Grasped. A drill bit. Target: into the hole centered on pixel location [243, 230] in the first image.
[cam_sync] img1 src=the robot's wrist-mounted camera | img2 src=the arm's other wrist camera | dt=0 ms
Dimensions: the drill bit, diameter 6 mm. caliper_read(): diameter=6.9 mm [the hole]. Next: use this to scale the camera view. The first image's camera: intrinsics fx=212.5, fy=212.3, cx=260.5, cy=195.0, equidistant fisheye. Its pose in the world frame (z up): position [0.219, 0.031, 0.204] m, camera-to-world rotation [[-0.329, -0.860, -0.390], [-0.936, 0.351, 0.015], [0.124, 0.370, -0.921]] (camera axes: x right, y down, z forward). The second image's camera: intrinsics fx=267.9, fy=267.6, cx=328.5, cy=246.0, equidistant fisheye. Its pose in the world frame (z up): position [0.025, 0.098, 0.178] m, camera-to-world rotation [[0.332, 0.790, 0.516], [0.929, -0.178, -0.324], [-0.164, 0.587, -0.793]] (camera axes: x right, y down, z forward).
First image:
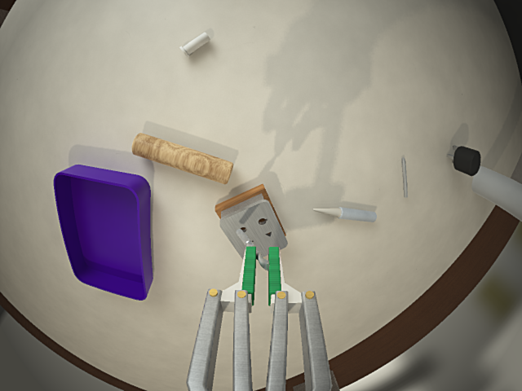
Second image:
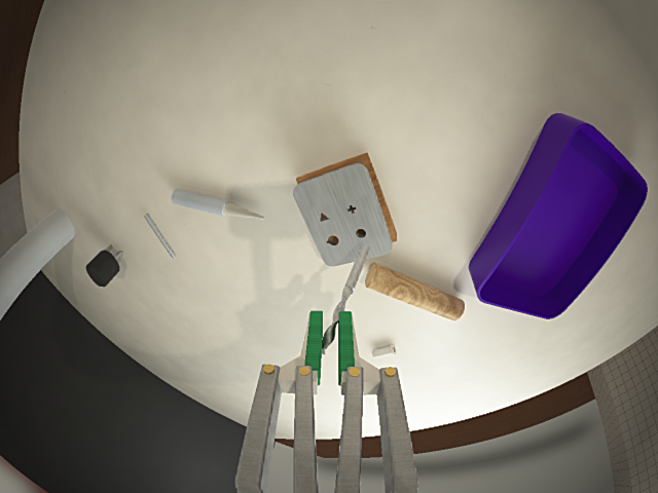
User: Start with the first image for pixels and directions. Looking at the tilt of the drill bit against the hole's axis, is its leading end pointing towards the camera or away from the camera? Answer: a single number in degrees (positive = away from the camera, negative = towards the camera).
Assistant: 19

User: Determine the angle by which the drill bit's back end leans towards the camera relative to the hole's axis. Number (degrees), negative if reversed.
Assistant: 19

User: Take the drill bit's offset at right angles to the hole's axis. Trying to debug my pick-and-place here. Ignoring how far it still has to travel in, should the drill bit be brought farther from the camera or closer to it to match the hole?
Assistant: Farther

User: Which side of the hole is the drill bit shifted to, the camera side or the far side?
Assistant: The camera side, 5.3 mm.

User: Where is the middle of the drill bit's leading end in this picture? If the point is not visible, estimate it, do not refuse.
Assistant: (239, 231)

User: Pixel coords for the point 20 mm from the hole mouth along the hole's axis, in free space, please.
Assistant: (245, 243)

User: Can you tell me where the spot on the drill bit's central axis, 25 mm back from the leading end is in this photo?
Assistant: (246, 240)

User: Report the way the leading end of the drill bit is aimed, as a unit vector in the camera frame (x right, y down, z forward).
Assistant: [-0.33, -0.13, 0.93]

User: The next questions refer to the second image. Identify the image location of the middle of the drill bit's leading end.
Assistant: (365, 246)

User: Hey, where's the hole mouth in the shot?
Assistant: (360, 233)

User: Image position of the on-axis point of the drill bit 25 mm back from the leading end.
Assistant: (353, 277)

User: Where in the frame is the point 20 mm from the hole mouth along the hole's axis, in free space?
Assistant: (357, 248)

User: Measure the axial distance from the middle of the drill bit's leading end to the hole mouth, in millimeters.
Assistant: 8.6

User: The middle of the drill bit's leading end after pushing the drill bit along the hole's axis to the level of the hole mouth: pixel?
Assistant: (366, 240)

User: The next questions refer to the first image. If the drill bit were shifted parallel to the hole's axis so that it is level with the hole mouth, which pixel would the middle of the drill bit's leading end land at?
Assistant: (238, 226)

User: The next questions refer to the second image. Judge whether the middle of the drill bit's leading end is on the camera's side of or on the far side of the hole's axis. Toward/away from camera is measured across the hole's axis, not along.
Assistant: Far side

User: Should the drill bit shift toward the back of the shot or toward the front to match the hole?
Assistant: Toward the front
